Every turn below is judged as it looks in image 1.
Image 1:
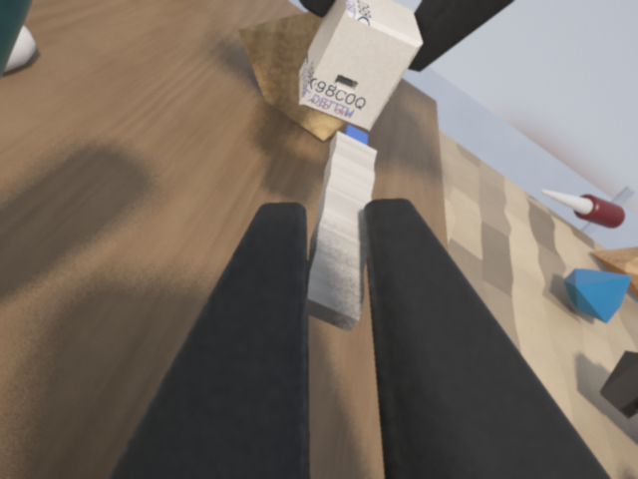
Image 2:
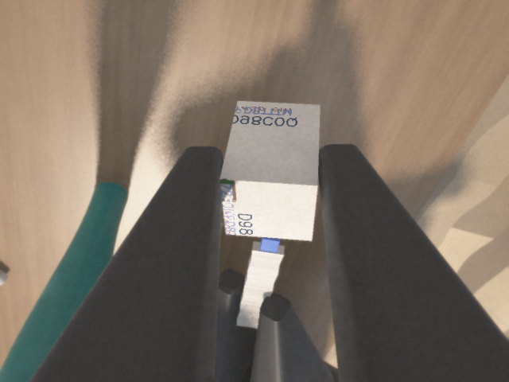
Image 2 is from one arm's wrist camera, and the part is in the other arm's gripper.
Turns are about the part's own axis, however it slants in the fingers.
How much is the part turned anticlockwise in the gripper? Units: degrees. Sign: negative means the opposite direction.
-28
